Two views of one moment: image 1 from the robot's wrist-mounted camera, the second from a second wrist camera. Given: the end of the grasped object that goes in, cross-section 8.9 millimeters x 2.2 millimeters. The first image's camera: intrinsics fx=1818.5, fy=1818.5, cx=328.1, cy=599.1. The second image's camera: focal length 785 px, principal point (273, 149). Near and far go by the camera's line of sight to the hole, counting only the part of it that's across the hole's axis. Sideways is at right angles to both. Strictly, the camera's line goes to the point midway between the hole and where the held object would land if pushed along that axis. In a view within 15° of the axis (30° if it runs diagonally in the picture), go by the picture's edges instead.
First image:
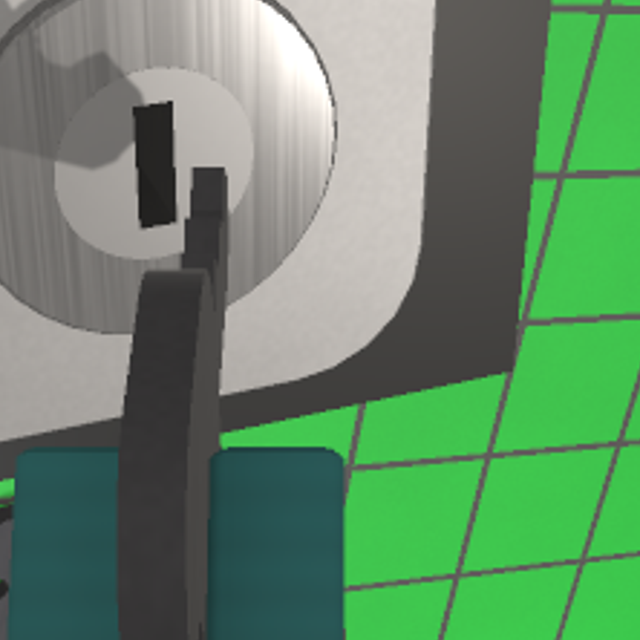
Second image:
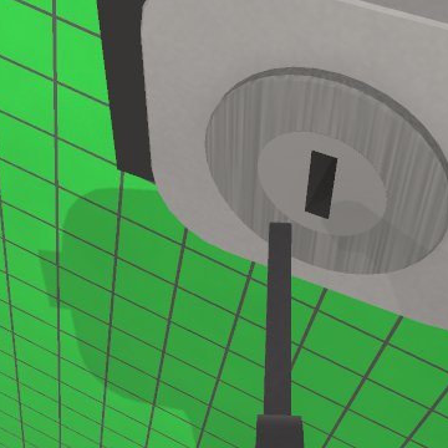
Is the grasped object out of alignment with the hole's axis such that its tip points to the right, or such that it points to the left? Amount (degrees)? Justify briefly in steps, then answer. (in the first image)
Tip at (212, 193)
30 mm back along its center line: (187, 464)
If it were straight, that would be at (380, 436)
The difference has a component of 174.6 px to the left
At about 17.48 px/mm, that's 174.6 / 17.48 = 10.0 mm
Its rear end leans asin(10.0 / 30) = 19° that way, so its tip points to the right
Final answer: 19° right
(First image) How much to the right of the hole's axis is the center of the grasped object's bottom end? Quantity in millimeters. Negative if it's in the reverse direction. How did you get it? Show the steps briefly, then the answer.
Tip at (212, 193), hole at (155, 166)
Gap along the axis ≈ 7.0 mm
Pushed straight in, it lands at (180, 147)
Its miss has a component of 31.1 px to the right
Scale that way ≈ 13.99 px/mm
Offset = 31.1 / 13.99 = 2.2 mm
Final answer: 2.2
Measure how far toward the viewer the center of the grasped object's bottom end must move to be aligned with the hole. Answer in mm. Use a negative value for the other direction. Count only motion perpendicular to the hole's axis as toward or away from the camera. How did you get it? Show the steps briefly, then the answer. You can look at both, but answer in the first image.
The first image: tip at (212, 193), hole at (155, 166)
The second image: tip at (279, 231), hole at (320, 185)
Let g be the gap along the axis, d the offset away from the first image's camera, and s the offset to the right in the first image
s ≈ 2.2 mm
In the first image it looks 3.6 mm out along the axis: 0.53 g + 0.85 d - 0.01 s = 3.6
In the second image it looks 6.2 mm out along the axis: 0.74 g - 0.5 d + 0.45 s = 6.2
Solving: g = 7.0 mm, d = -0.1 mm
Final answer: -0.1
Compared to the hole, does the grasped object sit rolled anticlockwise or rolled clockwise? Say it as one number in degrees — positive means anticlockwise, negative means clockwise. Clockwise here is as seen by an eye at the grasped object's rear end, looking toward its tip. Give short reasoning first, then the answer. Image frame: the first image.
Across its tip, its midline runs from (196, 193) to (227, 193)
Matched to the hole, that would run from (196, 192) to (227, 193)
So it's rolled about 1° anticlockwise
Final answer: 1
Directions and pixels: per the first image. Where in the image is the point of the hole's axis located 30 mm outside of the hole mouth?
(305, 393)
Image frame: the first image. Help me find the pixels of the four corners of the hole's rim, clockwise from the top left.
(132, 106), (172, 100), (177, 222), (139, 229)
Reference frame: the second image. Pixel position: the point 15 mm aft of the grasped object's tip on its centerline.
(277, 355)
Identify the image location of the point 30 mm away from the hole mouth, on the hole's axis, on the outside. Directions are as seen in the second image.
(195, 423)
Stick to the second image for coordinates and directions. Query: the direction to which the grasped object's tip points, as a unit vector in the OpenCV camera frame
[0.02, -0.67, 0.74]
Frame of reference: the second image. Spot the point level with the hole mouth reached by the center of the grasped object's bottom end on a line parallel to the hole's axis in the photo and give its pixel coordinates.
(303, 187)
